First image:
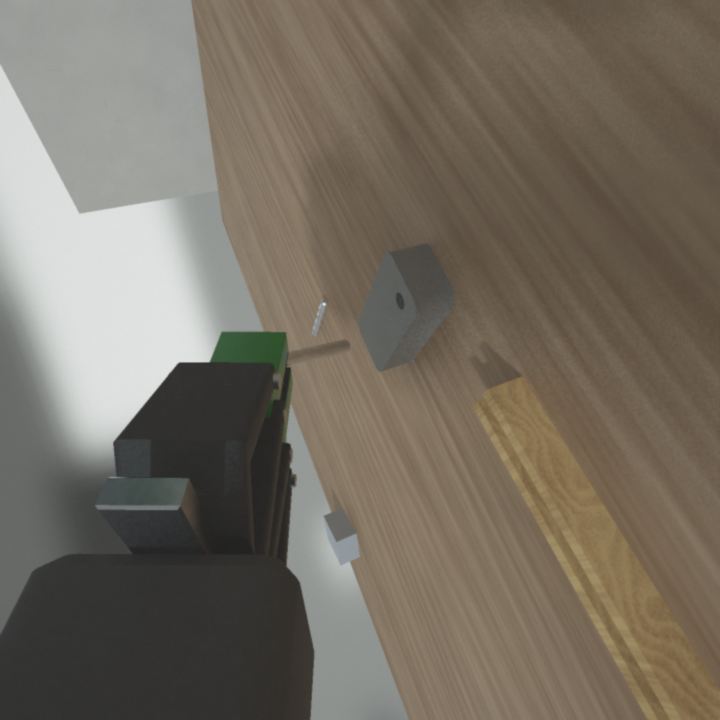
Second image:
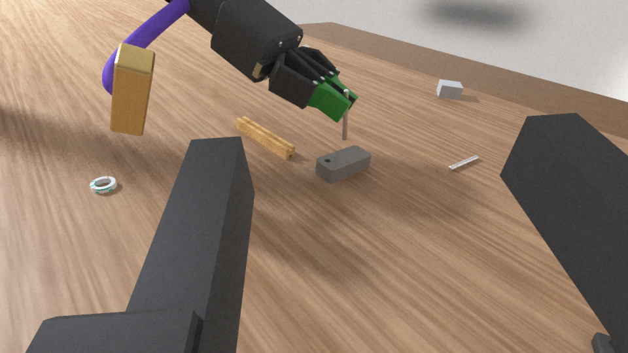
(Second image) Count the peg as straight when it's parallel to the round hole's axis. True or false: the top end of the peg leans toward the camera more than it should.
True
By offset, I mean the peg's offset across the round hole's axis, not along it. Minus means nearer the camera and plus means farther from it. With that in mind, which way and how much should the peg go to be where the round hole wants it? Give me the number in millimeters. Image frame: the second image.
-17.7 mm
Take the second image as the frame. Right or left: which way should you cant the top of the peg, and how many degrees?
Right, 6 degrees
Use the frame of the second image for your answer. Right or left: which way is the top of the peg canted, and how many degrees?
Left, 6 degrees
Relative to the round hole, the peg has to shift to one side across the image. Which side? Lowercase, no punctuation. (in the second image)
left
